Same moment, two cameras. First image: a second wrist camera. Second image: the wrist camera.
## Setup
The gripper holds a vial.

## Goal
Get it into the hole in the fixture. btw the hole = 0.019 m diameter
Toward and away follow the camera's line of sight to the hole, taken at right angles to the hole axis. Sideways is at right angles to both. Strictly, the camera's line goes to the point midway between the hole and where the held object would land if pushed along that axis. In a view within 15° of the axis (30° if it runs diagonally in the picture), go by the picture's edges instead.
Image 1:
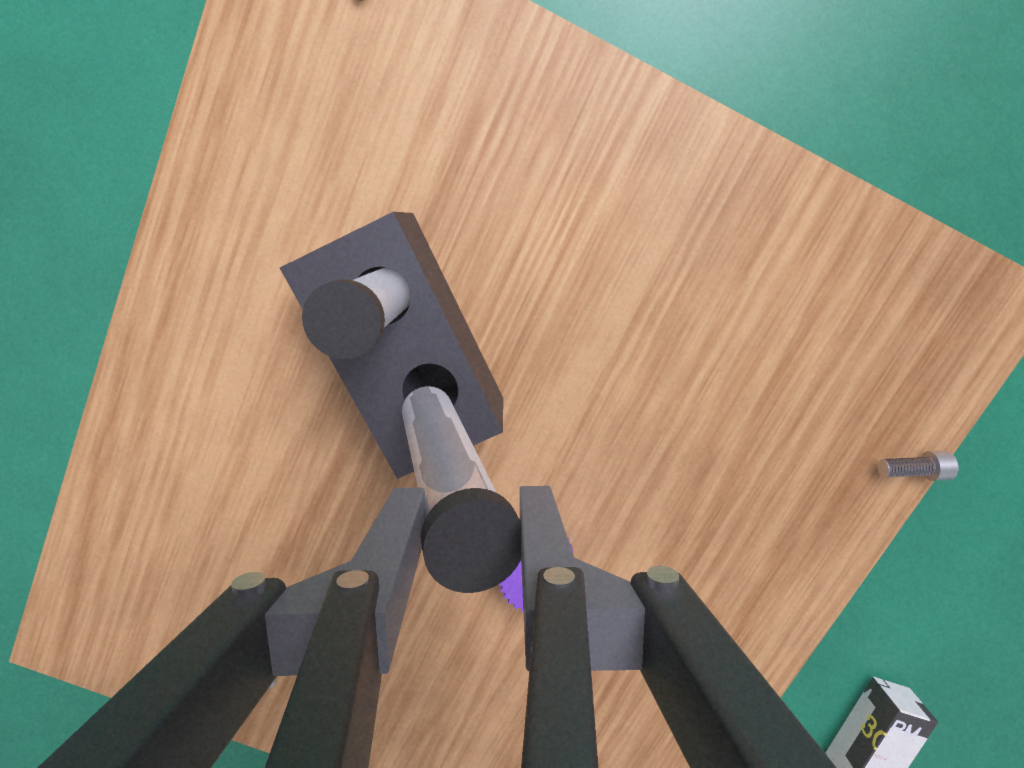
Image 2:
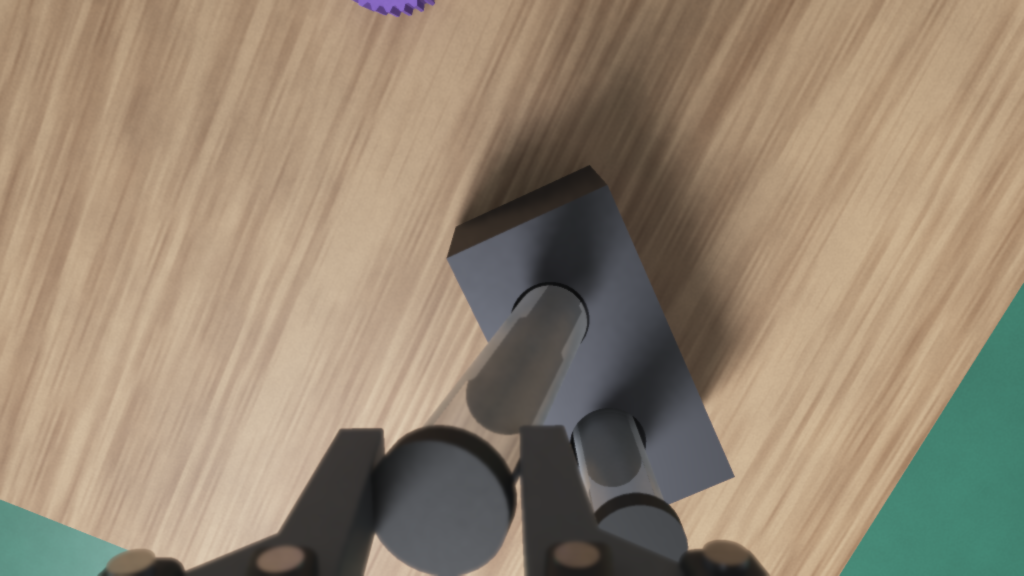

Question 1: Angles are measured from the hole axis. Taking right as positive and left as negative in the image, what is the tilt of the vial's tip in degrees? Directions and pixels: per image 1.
-12°
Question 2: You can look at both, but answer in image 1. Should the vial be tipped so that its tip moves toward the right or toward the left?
Its tip should move toward the right.
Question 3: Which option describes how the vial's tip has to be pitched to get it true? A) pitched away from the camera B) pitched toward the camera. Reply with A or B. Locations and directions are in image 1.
B
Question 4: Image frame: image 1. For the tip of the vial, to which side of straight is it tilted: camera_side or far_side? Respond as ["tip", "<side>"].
["tip", "far_side"]
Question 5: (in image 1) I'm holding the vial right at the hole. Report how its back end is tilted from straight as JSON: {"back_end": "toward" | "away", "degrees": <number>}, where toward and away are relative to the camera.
{"back_end": "toward", "degrees": 6}
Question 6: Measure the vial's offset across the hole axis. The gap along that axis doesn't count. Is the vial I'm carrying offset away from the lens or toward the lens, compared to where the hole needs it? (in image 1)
It's offset away from the lens.
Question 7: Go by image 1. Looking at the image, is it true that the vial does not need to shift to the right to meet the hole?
Yes
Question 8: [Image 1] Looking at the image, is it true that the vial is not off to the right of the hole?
No
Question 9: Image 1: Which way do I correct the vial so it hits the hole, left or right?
left
